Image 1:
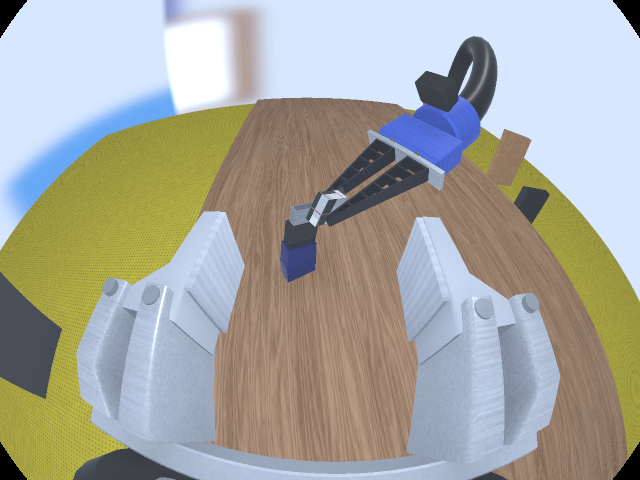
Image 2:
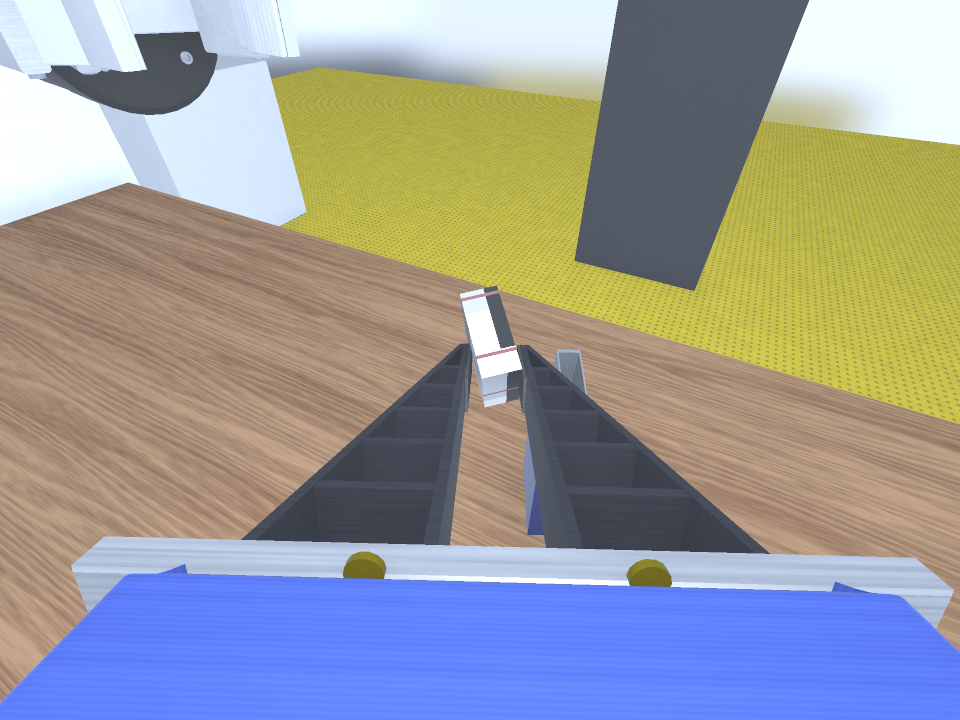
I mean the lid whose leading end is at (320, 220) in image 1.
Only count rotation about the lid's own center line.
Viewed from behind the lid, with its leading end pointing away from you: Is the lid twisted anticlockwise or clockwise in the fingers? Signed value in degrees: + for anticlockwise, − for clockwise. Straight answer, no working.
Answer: 15

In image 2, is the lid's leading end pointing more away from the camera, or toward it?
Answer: away

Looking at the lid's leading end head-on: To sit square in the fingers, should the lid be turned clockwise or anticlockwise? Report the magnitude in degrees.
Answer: 15° anticlockwise

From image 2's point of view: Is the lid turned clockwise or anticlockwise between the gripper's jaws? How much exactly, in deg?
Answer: 15° anticlockwise

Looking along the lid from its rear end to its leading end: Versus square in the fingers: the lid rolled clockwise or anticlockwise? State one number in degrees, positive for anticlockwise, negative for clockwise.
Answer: 15
